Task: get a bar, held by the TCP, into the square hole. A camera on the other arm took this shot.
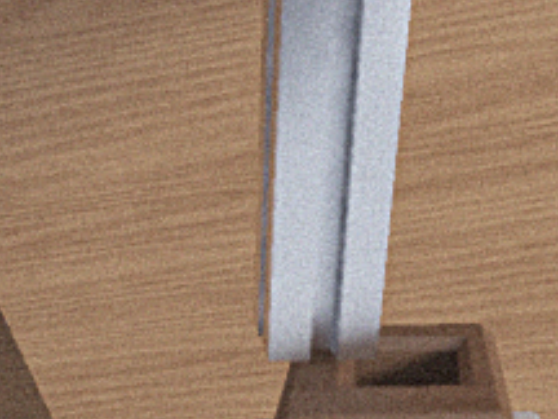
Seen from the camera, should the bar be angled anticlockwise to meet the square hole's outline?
No
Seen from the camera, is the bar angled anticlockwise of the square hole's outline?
Yes
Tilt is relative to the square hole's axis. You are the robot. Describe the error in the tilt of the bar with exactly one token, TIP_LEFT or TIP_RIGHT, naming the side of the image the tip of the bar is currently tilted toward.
TIP_LEFT
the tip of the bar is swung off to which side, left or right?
left
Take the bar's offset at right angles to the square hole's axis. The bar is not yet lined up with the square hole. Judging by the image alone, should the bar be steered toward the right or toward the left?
Toward the right
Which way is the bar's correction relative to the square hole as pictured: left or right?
Right
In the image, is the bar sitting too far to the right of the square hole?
No
